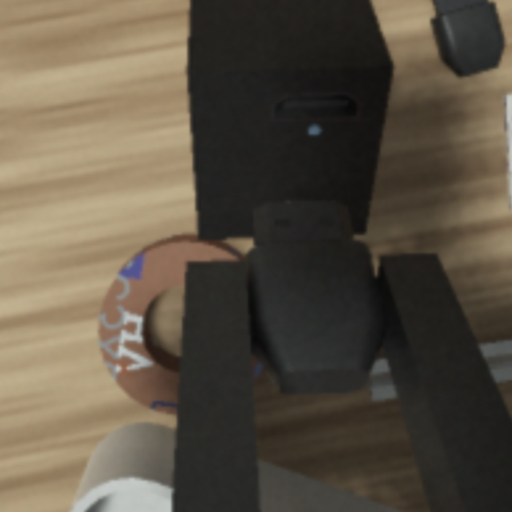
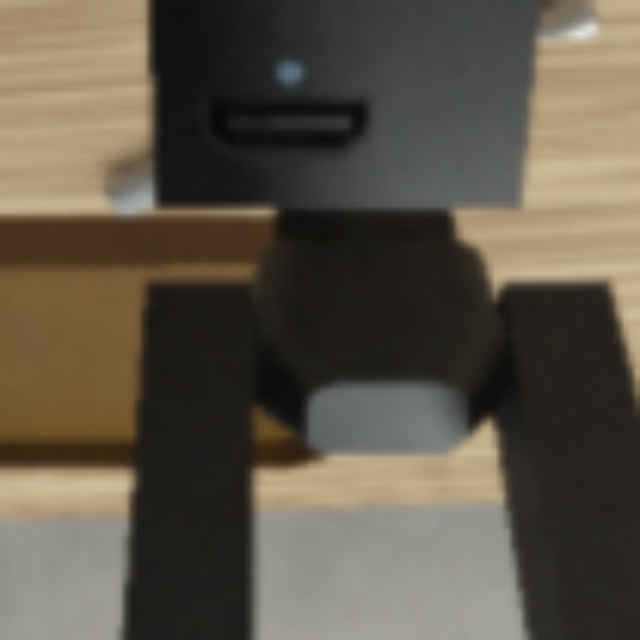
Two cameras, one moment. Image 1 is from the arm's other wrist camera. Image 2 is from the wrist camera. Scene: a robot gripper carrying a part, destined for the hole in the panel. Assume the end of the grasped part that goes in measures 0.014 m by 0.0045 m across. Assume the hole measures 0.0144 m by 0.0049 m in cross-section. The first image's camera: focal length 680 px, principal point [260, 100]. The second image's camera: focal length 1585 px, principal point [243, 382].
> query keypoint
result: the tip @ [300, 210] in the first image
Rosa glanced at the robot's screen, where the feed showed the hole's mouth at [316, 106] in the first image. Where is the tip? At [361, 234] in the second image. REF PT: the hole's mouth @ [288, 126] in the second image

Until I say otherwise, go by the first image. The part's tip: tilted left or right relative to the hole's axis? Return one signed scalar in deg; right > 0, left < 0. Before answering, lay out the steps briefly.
Tip at [300, 210]
20 mm back along its center line: [316, 331]
If it were straight, that would be at [316, 331]
The difference has a component of 0.0 px left
At about 8.03 px/mm, that's 0.0 / 8.03 = 0.0 mm
Its tail end leans asin(0.0 / 20) = 0° that way
Answer: 0
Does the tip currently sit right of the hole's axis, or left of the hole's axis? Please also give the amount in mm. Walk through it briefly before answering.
Tip at [300, 210], hole at [316, 106]
Gap along the axis ≈ 23.1 mm
Pushed straight in, it lands at [286, 109]
Its miss has a component of 29.9 px left
Scale that way ≈ 5.77 px/mm
Offset = 29.9 / 5.77 = 5.2 mm
Answer: 5.2 mm left
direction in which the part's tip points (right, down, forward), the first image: [-0.06, -0.63, 0.78]
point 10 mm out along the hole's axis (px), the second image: [291, 172]
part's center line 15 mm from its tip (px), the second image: [374, 330]
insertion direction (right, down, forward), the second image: [0.00, -0.53, 0.85]
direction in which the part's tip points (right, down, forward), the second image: [0.00, -0.53, 0.85]
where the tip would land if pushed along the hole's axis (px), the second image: [345, 120]
